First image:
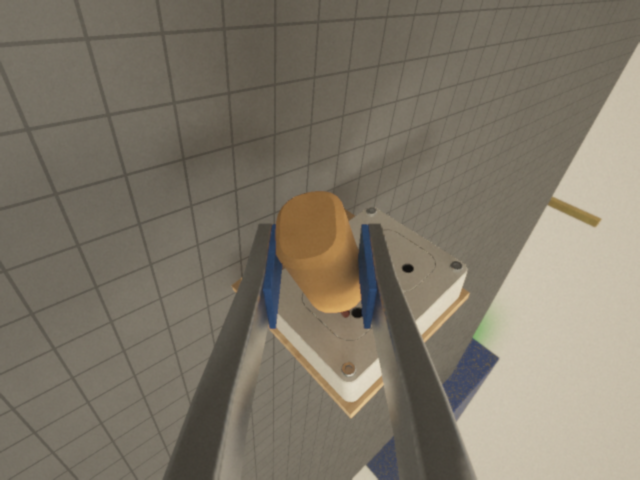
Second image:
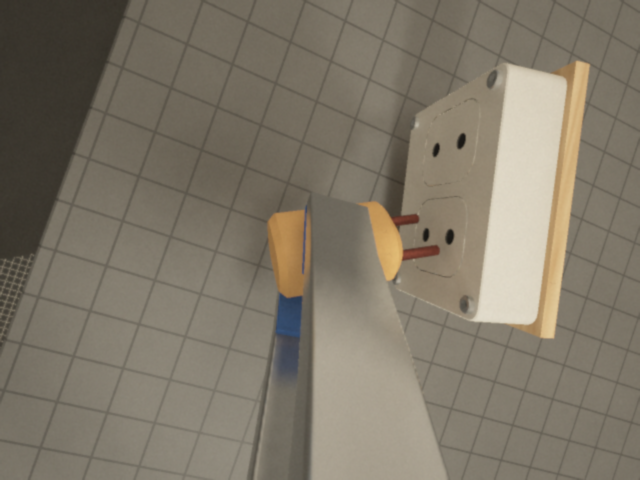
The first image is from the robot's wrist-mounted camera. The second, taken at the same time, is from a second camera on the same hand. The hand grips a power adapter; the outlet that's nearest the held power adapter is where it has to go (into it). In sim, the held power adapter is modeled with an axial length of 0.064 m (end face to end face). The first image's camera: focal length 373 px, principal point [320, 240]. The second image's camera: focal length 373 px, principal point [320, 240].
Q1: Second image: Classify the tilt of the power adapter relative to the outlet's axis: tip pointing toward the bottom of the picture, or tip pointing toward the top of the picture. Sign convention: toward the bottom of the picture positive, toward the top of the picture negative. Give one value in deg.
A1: -14
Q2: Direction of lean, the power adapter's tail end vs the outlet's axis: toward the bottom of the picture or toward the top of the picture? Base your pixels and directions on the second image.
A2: Down
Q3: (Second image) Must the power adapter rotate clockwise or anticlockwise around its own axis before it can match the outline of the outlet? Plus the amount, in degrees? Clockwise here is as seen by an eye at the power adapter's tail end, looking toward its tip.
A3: Anticlockwise, 42°
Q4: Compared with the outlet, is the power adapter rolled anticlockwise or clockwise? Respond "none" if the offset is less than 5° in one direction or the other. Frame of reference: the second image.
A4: Clockwise
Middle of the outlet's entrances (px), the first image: [343, 300]
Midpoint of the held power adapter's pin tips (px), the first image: [344, 295]
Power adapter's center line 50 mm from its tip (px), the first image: [318, 244]
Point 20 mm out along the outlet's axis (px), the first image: [341, 277]
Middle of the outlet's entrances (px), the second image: [437, 235]
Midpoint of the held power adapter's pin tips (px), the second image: [427, 233]
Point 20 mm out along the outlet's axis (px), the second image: [392, 230]
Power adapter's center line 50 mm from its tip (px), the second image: [310, 250]
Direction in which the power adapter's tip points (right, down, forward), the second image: [0.97, -0.14, 0.22]
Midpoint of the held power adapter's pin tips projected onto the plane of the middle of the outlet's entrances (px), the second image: [437, 234]
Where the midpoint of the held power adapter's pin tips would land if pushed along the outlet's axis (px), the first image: [344, 300]
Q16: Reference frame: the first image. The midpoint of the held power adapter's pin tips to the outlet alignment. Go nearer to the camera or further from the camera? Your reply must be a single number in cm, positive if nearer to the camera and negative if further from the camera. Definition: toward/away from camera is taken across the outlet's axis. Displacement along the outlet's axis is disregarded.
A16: 0.01
